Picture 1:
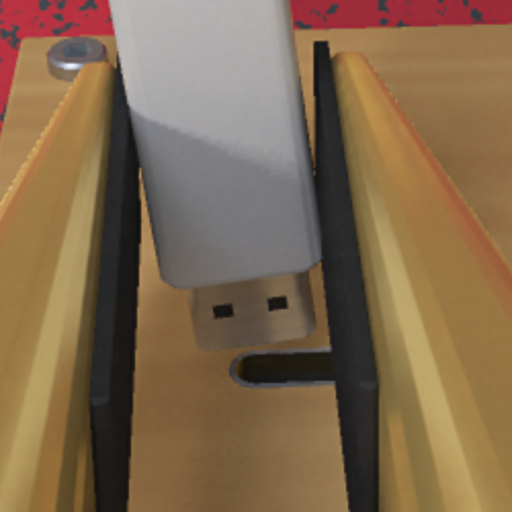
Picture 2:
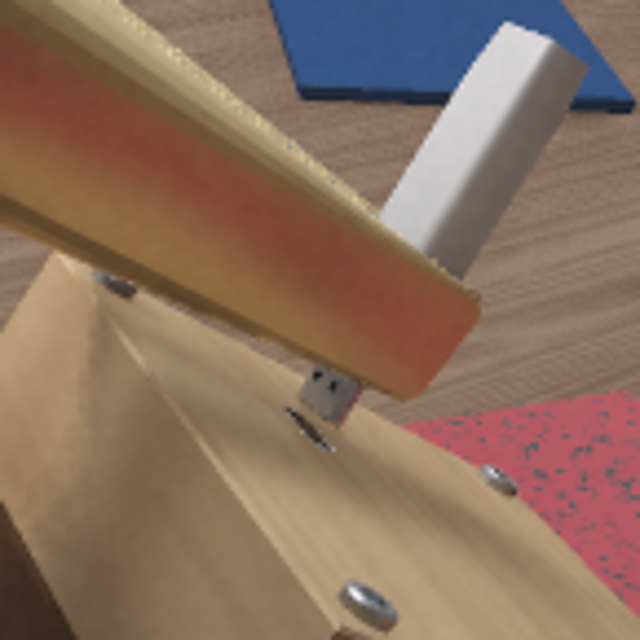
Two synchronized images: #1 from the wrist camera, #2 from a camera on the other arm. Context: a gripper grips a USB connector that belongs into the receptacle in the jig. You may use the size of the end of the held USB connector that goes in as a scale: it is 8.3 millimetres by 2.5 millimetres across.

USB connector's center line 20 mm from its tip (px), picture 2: (418, 250)
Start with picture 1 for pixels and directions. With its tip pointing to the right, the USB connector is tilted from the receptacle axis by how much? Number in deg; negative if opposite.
6
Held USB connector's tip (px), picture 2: (317, 412)
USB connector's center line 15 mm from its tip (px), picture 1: (225, 147)
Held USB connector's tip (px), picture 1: (256, 335)
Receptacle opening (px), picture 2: (308, 429)
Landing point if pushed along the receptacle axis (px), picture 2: (309, 423)
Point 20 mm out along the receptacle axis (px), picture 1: (295, 114)
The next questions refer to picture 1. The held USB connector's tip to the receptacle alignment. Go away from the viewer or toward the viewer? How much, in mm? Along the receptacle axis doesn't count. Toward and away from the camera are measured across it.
1.7 mm toward
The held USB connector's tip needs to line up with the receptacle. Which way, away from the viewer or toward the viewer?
Toward
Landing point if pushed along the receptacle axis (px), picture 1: (257, 352)
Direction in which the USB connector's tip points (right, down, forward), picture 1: [0.11, 0.92, 0.37]
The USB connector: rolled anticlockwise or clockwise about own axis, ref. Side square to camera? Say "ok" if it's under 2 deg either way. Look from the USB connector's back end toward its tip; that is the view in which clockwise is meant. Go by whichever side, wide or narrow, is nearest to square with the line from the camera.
Clockwise
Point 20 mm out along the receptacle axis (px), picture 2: (417, 271)
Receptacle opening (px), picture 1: (299, 367)
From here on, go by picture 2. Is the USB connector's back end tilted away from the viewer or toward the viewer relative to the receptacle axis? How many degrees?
6 deg away
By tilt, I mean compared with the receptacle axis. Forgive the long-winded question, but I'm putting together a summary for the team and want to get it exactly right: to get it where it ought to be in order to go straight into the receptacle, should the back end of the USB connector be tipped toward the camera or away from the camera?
Toward
